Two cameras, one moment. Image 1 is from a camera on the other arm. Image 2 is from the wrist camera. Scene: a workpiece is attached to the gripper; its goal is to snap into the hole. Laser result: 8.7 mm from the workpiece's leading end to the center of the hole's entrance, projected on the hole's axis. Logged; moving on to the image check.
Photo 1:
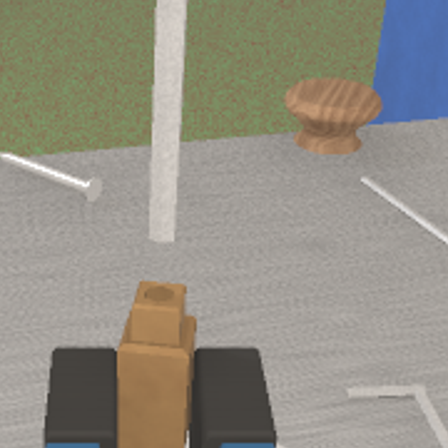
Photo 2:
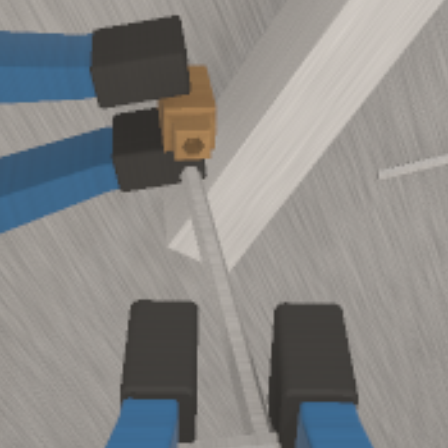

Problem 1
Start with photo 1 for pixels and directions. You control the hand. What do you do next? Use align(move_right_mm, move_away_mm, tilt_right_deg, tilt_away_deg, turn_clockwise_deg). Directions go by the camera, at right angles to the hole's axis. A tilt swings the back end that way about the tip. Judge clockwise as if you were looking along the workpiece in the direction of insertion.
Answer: align(-0.1, 1.5, 0, -2, 0)
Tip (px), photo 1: (162, 238)
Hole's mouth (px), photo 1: (159, 293)
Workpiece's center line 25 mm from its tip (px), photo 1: (170, 26)
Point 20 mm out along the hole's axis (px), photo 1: (164, 145)
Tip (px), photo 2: (190, 173)
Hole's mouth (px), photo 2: (193, 146)
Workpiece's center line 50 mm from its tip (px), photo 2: (244, 376)
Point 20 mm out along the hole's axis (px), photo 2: (205, 209)
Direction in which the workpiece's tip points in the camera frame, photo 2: [-0.15, -0.59, 0.79]
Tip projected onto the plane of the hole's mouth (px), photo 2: (185, 147)
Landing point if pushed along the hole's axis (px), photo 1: (160, 299)
